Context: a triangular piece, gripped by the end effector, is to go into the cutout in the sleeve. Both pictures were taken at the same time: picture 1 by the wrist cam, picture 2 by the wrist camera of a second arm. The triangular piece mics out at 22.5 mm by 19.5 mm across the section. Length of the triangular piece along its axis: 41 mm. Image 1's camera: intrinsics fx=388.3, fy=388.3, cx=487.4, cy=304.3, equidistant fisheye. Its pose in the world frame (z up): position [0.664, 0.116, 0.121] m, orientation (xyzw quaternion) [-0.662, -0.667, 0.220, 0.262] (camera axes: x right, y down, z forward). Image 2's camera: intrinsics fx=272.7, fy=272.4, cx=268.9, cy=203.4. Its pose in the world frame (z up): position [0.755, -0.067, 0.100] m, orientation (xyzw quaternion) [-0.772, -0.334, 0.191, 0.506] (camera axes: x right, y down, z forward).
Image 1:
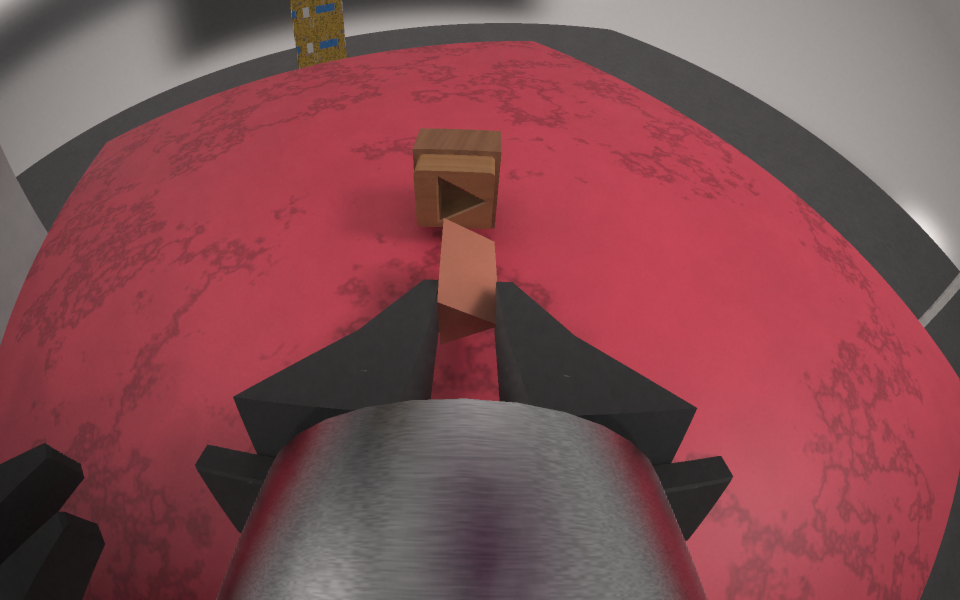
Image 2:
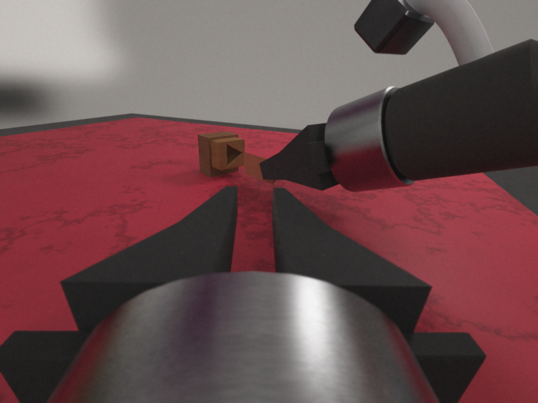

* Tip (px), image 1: (461, 241)
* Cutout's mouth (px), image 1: (453, 200)
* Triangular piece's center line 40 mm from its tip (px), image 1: (459, 323)
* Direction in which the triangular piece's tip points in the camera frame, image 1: [-0.03, -0.77, 0.64]
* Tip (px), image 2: (248, 161)
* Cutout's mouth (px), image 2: (232, 154)
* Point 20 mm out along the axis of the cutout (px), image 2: (244, 158)
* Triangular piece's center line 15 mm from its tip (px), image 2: (258, 165)
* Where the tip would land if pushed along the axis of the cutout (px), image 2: (235, 157)
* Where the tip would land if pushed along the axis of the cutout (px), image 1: (464, 207)
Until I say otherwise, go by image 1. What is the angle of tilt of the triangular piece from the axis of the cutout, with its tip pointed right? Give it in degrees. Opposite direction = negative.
-2
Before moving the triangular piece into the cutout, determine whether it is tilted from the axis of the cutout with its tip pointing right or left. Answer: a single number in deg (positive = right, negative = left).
-2
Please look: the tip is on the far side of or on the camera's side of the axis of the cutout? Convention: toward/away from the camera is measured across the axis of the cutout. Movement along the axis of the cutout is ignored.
Far side
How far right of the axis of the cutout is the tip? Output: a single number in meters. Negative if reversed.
0.005
